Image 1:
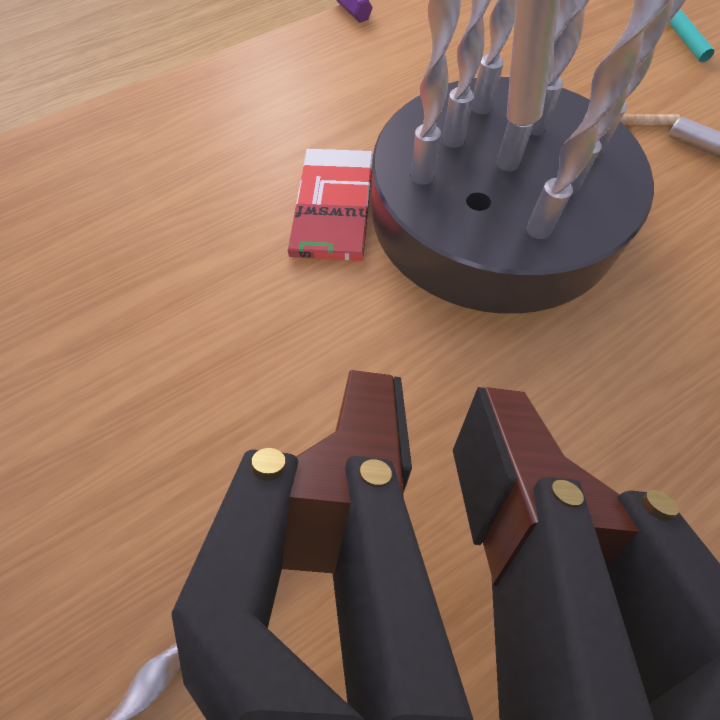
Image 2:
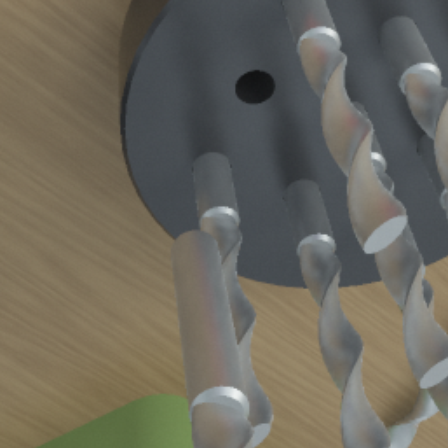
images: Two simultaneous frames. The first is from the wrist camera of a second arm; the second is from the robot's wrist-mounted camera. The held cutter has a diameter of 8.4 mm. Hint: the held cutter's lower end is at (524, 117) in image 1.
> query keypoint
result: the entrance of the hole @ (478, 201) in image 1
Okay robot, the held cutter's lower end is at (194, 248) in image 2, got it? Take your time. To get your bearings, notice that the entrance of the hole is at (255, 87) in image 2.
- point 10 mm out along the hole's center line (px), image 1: (485, 178)
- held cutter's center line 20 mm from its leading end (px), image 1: (535, 27)
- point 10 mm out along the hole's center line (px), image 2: (261, 115)
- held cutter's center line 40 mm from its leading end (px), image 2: (218, 407)
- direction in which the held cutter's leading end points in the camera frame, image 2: [-0.14, -0.31, 0.94]
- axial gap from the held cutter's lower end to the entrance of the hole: 44 mm
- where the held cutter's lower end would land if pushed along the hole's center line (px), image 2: (177, 102)
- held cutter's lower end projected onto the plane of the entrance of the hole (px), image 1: (483, 239)
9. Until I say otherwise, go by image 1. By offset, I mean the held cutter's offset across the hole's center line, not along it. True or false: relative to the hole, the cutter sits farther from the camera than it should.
False
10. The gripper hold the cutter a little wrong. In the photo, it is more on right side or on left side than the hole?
Right side
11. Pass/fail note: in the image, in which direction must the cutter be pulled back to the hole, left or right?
Left
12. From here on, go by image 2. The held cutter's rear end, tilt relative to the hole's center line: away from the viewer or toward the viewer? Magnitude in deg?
toward, 11°
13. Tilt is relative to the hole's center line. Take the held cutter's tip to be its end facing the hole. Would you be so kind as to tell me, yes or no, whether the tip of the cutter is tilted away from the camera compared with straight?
Yes
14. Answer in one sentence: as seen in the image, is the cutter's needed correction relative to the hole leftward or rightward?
Its needed correction is rightward.
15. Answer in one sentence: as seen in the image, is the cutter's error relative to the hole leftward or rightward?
Its error is leftward.
